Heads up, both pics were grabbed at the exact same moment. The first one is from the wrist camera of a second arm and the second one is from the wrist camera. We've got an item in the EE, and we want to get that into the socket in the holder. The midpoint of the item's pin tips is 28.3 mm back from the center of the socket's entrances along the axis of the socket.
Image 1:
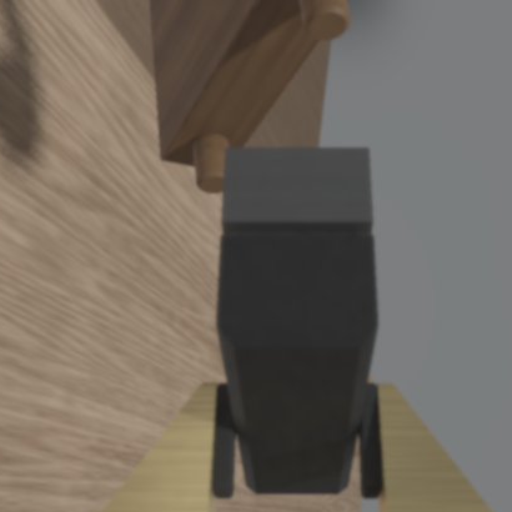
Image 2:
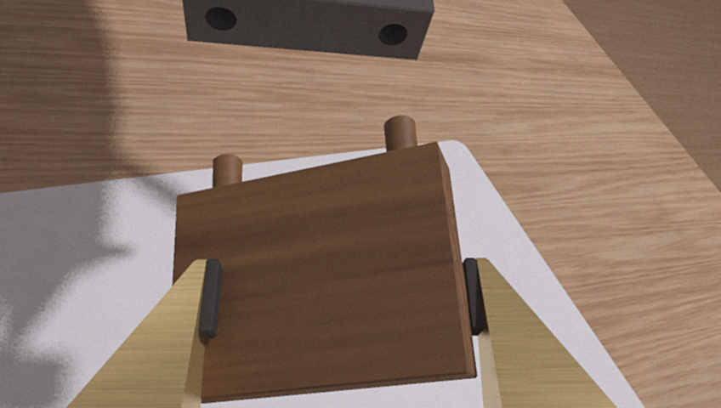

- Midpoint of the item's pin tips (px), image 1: (264, 115)
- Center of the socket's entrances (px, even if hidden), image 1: (297, 272)
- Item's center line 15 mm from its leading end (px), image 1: (254, 42)
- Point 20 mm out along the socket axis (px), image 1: (297, 159)
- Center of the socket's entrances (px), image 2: (309, 27)
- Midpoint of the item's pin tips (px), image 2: (309, 141)
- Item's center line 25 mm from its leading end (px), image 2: (314, 254)
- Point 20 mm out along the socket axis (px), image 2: (309, 95)
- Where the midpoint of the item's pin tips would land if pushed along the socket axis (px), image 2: (308, 43)
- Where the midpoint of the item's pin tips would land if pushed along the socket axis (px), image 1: (261, 271)
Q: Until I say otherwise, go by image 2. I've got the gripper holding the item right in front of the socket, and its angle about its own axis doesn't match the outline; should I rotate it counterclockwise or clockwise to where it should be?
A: Rotate it 28° clockwise.
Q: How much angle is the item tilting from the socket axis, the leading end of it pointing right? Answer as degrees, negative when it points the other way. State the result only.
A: -1
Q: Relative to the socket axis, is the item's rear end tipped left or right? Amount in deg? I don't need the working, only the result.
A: 1° right
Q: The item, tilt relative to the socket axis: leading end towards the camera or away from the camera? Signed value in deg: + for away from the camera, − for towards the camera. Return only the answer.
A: -8
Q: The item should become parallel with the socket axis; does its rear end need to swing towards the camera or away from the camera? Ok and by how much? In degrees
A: 8° towards
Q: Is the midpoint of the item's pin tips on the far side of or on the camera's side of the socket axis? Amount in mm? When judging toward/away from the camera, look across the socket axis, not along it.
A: 5.0 mm to the far side
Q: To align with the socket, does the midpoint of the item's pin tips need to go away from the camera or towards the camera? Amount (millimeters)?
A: 5.0 mm towards
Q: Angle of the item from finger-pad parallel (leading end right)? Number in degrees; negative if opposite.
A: -3
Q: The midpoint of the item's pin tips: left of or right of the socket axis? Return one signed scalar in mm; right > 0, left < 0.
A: -0.1
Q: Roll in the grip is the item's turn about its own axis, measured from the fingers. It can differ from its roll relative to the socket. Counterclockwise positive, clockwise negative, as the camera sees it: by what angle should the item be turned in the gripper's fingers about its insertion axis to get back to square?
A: -20°
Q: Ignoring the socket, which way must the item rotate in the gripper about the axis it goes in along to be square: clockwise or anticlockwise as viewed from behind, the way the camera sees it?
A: clockwise
